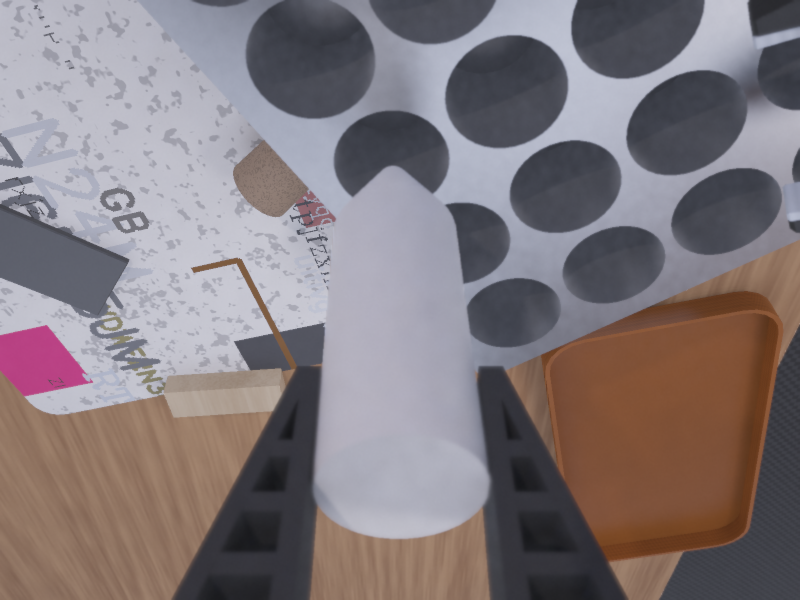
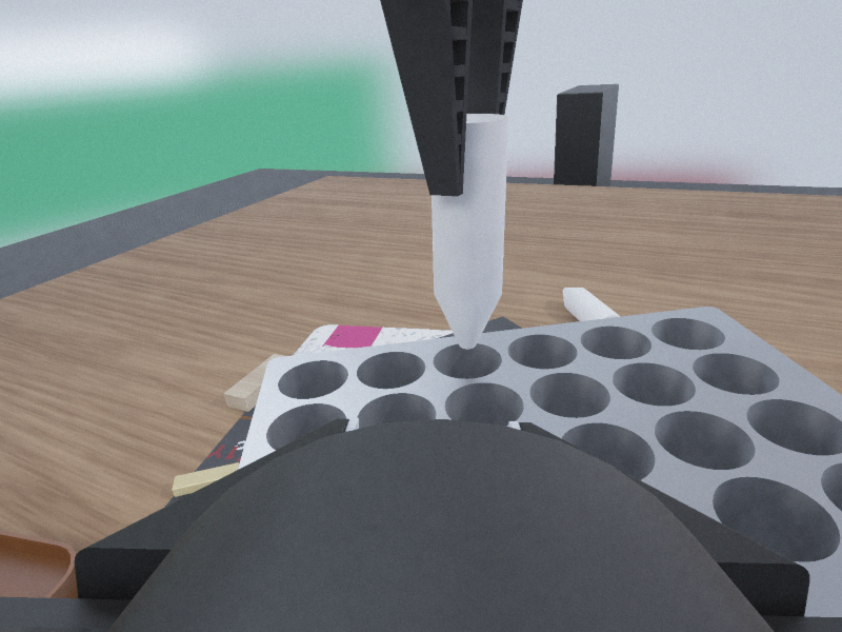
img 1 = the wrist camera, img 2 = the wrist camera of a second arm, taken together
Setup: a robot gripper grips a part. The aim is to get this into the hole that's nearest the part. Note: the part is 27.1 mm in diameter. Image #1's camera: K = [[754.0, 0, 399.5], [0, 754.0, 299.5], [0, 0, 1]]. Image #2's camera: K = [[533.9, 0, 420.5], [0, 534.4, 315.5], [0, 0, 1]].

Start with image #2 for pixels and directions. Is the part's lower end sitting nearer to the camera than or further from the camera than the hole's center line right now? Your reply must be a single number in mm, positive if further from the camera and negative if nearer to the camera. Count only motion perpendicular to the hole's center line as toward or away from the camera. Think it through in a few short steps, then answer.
Image #2: tip at [467, 345], hole at [467, 359]
Image #1: tip at [393, 178], hole at [391, 162]
Let g be the gap along the axis, d the offset away from image #2's camera, and s the offset to the right in image #2
s ≈ 0.3 mm
In image #2 it looks 6.2 mm out along the axis: 0.85 g + 0.52 d = 6.2
In image #1 it looks 0.1 mm across the axis (right is positive): -0.93 d - 0.37 s = 0.1
Solving: g = 7.4 mm, d = -0.2 mm
Final answer: -0.2

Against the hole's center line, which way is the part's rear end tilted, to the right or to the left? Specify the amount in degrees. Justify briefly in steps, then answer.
Tip at [467, 345]
50 mm back along its center line: [468, 229]
If it were straight, that would be at [462, 229]
The difference has a component of 5.2 px to the right
At about 2.67 px/mm, that's 5.2 / 2.67 = 1.9 mm
Its rear end leans asin(1.9 / 50) = 2° that way, so its tip points to the left
Final answer: 2 degrees right

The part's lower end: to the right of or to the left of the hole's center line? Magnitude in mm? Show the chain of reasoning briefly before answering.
Tip at [467, 345], hole at [467, 359]
Gap along the axis ≈ 7.4 mm
Pushed straight in, it lands at [468, 360]
Its miss has a component of 0.7 px to the right
Scale that way ≈ 2.36 px/mm
Offset = 0.7 / 2.36 = 0.3 mm
Final answer: 0.3 mm right
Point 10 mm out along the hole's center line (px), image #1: [393, 185]
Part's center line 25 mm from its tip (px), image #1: [394, 239]
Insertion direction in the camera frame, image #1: [-0.04, -0.68, 0.73]
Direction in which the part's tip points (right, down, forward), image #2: [0.03, 0.89, 0.45]
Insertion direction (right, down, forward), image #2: [0.07, 0.89, 0.45]
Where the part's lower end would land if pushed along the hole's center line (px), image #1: [392, 161]

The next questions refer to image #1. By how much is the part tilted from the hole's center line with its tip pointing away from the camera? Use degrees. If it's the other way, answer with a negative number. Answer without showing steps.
2

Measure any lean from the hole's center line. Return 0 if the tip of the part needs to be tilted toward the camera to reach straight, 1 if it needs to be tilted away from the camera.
0
